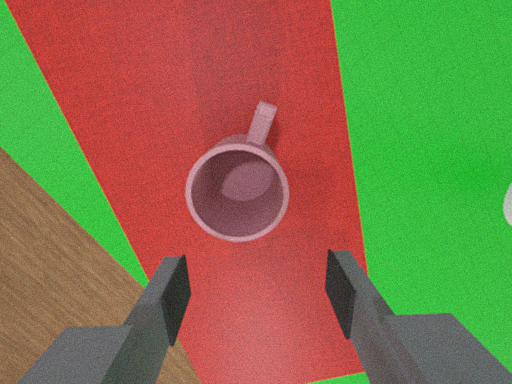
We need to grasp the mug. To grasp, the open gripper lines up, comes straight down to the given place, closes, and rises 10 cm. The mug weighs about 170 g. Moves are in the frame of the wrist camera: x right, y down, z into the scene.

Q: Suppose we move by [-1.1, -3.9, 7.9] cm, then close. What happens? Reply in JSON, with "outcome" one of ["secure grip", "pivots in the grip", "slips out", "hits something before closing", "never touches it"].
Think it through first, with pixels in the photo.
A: Open fingertips: [204, 189] and [282, 186]
Their height above the table: 4.8 cm
Way in: a finger hits the mug at [196, 216].
Answer: {"outcome": "hits something before closing"}
